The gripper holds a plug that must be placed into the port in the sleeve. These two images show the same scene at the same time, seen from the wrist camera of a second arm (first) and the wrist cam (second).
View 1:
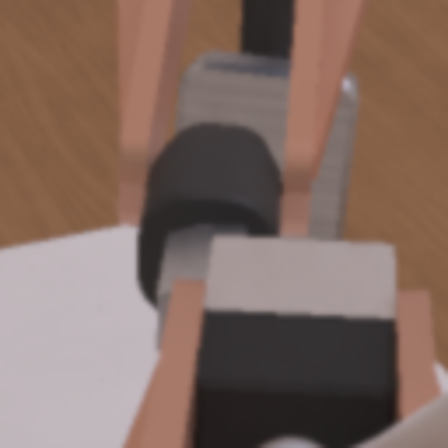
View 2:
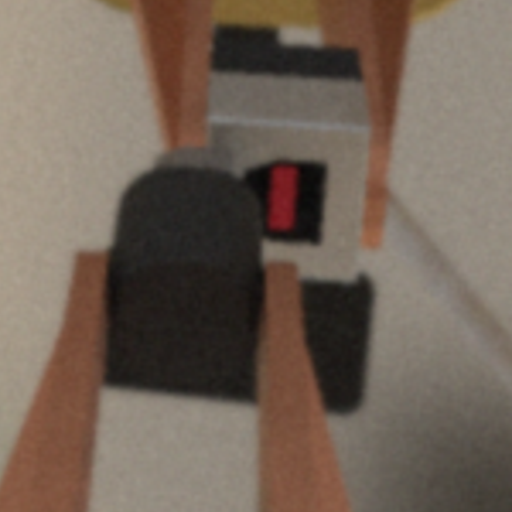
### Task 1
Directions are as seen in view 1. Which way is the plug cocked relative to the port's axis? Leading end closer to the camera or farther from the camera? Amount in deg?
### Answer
0.0°
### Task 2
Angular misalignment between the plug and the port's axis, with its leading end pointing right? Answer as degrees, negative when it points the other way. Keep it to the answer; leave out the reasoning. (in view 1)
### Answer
0.0
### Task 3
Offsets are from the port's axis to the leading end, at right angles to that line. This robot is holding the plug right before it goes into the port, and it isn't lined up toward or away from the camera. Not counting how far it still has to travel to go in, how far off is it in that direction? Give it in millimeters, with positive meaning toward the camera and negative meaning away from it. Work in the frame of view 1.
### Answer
-1.7 mm
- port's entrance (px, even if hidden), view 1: (299,319)
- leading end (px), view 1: (198,326)
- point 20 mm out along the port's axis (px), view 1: (305,214)
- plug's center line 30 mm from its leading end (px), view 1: (218,175)
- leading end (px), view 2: (191,183)
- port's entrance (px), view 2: (283,201)
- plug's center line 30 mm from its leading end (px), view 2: (182,322)
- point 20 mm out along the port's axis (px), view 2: (286,291)
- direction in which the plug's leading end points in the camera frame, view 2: [0.04, -0.31, 0.95]
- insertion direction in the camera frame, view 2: [0.04, -0.31, 0.95]
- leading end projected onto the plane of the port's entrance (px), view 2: (191,182)
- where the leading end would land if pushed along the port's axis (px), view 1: (197,327)
